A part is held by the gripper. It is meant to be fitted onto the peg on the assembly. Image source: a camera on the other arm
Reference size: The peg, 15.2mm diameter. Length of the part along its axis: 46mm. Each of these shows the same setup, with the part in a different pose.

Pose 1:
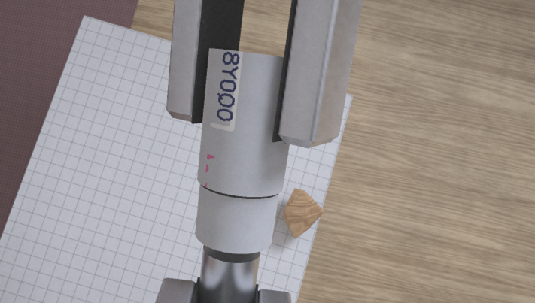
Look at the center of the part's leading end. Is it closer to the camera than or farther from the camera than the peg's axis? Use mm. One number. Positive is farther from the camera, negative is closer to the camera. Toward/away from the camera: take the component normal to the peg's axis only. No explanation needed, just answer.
0.0
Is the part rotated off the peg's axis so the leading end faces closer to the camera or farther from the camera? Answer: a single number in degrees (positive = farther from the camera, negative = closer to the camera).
0
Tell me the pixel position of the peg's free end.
(231, 249)

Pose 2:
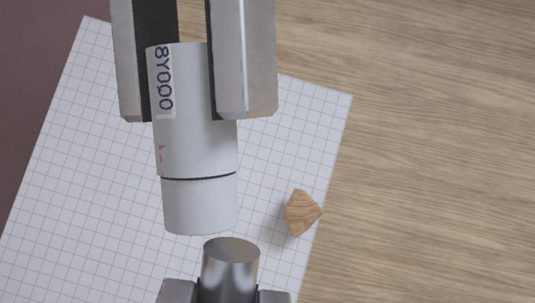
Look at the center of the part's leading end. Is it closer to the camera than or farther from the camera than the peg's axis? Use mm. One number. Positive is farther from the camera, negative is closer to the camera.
+5.1
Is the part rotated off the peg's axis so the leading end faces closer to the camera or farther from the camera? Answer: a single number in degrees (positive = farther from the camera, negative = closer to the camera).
-6
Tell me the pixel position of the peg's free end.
(231, 249)

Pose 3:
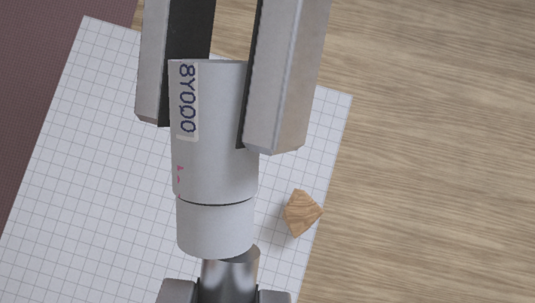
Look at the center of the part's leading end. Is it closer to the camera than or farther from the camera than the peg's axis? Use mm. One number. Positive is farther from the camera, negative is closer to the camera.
+1.3
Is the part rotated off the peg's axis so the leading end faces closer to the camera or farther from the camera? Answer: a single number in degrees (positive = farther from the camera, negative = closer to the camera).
+3
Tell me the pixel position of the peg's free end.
(231, 249)

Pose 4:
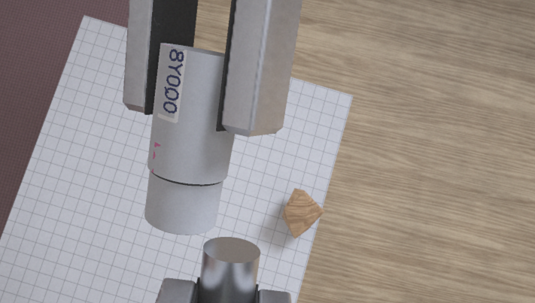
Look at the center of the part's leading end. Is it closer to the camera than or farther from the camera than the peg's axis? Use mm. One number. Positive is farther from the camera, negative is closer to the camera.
+10.3
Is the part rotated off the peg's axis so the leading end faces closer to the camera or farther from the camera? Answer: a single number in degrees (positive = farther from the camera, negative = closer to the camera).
+3
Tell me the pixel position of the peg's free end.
(231, 249)

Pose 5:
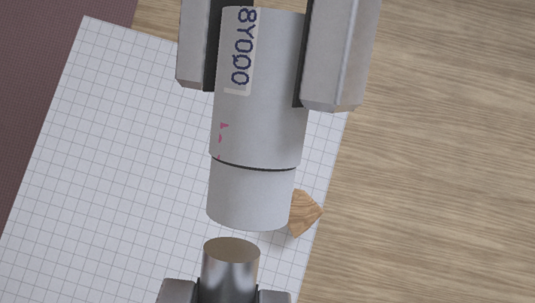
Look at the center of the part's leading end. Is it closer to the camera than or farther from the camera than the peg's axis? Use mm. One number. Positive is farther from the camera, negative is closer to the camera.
-5.3
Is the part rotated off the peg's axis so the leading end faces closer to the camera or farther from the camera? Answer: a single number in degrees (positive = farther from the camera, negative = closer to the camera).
0
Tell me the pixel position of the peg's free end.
(231, 249)

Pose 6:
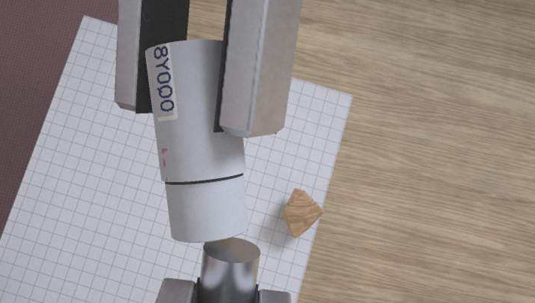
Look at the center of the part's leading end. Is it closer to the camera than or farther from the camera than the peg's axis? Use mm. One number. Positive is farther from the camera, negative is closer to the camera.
-0.3
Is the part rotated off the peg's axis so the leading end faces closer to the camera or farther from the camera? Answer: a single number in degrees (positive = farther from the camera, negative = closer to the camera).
-9
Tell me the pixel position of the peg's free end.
(231, 249)

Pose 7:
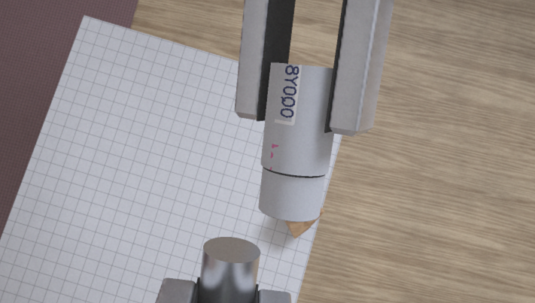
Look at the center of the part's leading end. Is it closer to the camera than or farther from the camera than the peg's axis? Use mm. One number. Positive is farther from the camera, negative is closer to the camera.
+28.5
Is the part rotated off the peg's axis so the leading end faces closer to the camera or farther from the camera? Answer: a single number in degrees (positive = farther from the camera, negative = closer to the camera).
-1
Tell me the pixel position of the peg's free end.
(231, 249)

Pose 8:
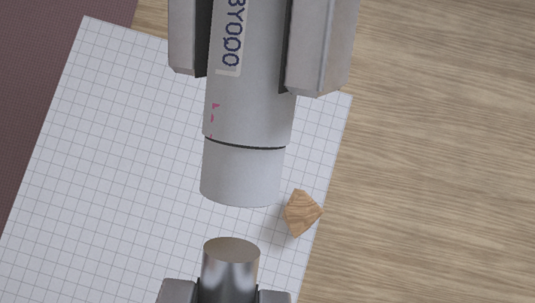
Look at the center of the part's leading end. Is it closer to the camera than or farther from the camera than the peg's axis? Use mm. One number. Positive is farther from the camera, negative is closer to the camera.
-0.1
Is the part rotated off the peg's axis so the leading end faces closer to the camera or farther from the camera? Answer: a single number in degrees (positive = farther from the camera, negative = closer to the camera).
0
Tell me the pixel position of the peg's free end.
(231, 249)
